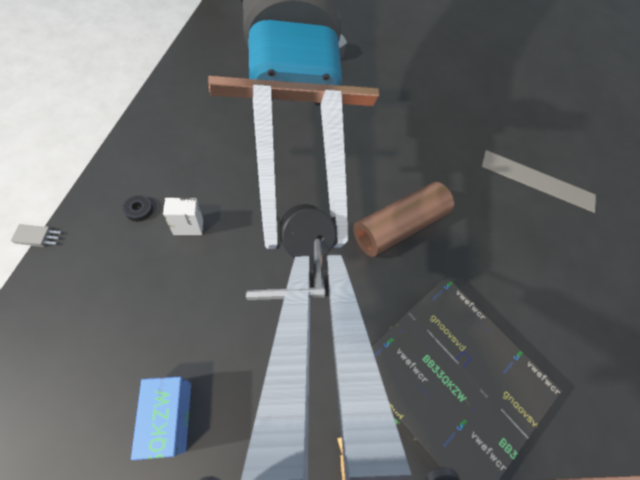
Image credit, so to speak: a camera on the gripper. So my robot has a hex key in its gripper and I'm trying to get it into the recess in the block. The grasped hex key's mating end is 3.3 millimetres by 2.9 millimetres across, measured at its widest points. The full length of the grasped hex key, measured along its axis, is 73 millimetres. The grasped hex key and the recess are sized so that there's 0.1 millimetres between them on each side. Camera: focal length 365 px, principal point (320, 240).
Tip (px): (317, 241)
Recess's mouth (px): (320, 238)
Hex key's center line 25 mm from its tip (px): (318, 254)
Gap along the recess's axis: 7.0 mm
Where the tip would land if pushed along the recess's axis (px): (314, 238)
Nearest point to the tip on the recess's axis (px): (323, 241)
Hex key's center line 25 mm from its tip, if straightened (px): (329, 254)
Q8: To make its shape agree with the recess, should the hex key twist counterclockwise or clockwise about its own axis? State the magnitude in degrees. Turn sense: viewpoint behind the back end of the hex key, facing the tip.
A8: Can't tell exactly from this view: somewhere between 12° clockwise and 29° counterclockwise. I'd look again from closer, or from another side.
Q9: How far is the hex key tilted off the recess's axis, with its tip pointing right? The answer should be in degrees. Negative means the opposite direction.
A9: 12
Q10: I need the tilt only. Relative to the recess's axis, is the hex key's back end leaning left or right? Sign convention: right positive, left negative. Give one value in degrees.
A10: -12
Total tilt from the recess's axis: 12°
